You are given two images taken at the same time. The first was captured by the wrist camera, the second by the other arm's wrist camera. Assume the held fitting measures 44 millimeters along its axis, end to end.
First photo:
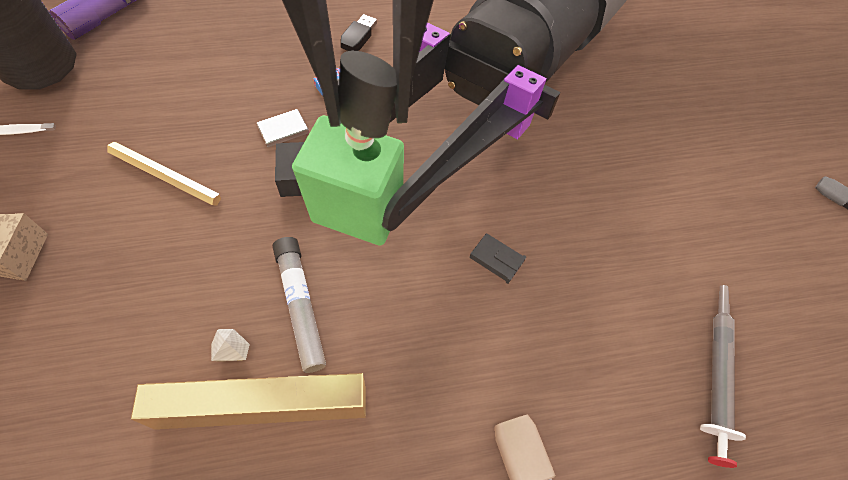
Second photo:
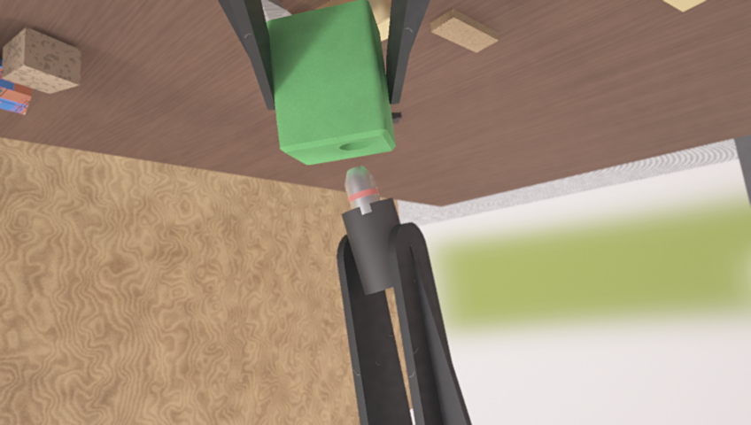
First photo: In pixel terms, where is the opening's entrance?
[366, 149]
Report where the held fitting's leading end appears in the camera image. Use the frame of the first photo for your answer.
[358, 143]
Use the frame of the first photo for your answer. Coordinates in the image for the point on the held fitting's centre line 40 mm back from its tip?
[368, 77]
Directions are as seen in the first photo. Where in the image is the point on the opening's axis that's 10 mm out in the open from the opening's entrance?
[365, 134]
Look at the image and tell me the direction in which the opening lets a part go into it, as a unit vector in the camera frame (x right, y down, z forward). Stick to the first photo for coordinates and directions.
[-0.04, 0.40, 0.91]
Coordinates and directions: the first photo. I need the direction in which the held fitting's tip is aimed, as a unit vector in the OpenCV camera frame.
[-0.20, 0.35, 0.92]
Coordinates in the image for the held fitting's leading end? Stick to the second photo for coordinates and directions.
[355, 169]
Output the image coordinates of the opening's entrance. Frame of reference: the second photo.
[355, 146]
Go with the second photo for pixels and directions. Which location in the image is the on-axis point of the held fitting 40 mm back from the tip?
[388, 275]
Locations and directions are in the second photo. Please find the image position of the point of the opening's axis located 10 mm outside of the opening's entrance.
[358, 173]
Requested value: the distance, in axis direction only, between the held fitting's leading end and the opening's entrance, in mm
8 mm
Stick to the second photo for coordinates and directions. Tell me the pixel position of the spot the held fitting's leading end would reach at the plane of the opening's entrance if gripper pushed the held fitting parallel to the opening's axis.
[352, 148]
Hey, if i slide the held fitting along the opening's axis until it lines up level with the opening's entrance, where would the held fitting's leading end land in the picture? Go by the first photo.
[360, 154]
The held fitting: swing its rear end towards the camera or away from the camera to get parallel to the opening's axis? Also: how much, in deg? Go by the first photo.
Away, 4.5 degrees
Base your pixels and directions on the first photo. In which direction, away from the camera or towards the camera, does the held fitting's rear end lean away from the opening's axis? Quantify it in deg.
Towards, 4.5 degrees
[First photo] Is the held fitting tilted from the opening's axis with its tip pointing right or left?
Left
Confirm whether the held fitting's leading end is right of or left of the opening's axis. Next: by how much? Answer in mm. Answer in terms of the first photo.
Left, 3 mm
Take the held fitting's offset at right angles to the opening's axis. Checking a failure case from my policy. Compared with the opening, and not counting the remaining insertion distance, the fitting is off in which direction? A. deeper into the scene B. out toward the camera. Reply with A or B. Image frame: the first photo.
B
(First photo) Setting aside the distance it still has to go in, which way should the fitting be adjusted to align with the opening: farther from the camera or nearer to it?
Farther
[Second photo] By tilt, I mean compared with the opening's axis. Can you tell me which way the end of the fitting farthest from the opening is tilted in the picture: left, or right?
Right
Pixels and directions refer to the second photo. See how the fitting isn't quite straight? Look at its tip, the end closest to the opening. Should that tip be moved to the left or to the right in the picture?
Right
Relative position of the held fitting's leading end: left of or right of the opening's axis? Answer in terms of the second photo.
Left
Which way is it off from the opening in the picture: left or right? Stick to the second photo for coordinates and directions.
Left
